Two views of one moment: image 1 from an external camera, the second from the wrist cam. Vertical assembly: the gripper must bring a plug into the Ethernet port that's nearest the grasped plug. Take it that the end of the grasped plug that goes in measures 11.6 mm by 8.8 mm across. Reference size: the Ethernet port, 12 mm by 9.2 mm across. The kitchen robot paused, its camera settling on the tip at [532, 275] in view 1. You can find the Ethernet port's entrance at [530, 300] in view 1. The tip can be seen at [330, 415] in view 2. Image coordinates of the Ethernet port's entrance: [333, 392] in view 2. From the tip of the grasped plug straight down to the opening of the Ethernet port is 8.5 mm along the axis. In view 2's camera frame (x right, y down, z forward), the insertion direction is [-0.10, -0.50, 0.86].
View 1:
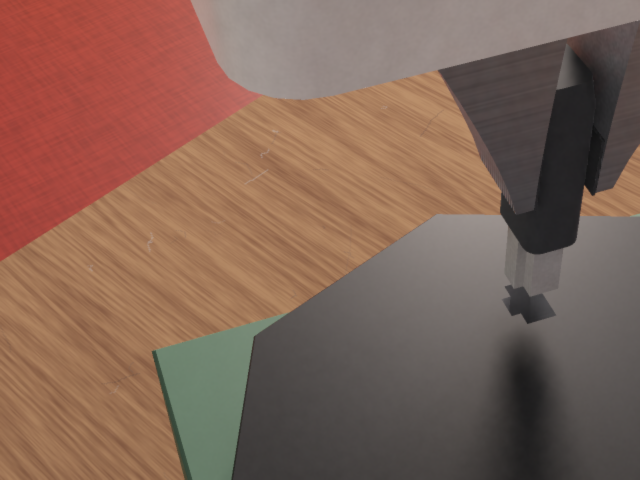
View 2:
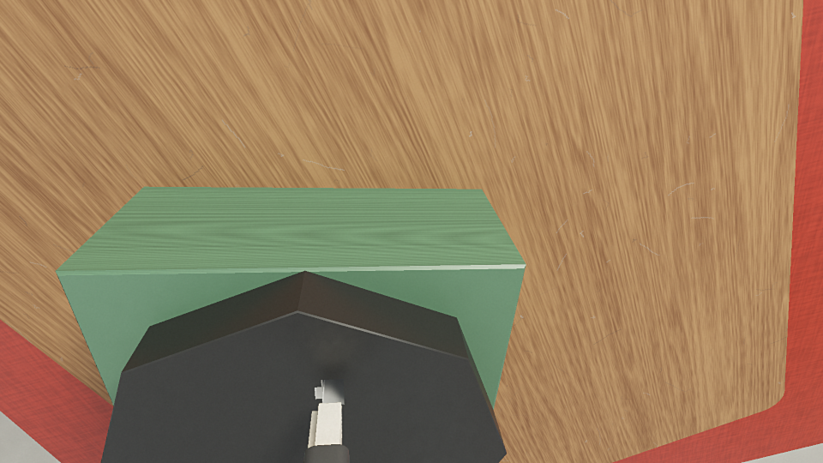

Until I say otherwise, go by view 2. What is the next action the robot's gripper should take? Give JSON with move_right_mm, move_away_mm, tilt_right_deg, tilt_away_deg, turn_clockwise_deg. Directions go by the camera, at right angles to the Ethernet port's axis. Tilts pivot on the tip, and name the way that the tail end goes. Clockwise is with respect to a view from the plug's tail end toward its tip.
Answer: {"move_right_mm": 0.2, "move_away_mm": -0.1, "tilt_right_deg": 0, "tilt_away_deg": 0, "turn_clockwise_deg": 0}
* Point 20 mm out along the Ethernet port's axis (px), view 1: [536, 237]
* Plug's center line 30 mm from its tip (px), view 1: [543, 172]
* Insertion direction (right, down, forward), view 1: [0.06, 0.71, 0.70]
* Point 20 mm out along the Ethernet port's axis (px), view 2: [329, 450]
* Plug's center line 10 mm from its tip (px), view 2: [328, 445]
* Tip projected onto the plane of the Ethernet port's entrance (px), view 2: [332, 392]
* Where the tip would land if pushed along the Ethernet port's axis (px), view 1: [529, 301]

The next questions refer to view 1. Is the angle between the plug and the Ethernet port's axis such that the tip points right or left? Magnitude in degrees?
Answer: 0°
